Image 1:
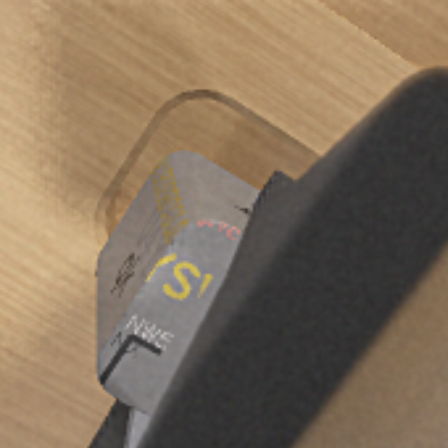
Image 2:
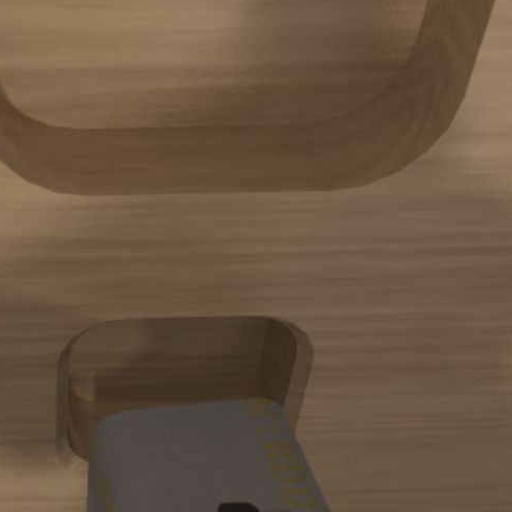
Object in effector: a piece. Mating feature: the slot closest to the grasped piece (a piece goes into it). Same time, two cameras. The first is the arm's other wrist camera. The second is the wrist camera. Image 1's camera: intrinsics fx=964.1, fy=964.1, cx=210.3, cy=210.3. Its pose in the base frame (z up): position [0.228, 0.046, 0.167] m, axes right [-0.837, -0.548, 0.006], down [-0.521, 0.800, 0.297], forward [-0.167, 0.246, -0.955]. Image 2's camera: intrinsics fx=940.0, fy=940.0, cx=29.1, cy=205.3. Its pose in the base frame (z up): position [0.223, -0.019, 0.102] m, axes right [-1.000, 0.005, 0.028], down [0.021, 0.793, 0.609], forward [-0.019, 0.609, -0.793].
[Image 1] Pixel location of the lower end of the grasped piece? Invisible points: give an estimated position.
[198, 250]
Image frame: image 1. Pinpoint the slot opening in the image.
[216, 212]
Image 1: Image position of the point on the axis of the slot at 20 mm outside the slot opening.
[218, 253]
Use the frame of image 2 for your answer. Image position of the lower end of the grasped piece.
[182, 471]
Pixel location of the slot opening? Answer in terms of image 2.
[179, 405]
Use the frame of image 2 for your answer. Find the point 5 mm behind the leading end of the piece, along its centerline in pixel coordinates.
[192, 500]
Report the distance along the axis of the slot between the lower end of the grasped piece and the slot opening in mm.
7 mm
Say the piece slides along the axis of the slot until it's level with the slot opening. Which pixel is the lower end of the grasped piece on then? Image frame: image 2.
[174, 428]
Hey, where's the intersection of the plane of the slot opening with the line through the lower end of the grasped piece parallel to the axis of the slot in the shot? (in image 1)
[199, 235]
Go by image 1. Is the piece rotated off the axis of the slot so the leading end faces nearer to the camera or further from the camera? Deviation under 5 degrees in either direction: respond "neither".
neither
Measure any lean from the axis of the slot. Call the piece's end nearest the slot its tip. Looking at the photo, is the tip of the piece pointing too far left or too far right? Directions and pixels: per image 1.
It's pointing too far left.
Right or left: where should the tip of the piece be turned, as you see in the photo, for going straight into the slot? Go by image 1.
right
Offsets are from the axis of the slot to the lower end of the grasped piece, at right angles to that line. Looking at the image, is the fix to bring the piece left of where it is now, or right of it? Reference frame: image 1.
The fix is to bring it right.
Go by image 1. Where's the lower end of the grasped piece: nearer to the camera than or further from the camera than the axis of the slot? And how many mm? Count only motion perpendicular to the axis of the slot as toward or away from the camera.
Further, 4 mm
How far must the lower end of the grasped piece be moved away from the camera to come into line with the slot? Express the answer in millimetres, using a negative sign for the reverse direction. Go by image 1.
-4
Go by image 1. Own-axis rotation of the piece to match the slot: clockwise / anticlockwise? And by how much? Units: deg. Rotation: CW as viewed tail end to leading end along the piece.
0.0 degrees
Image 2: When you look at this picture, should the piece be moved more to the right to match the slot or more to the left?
right
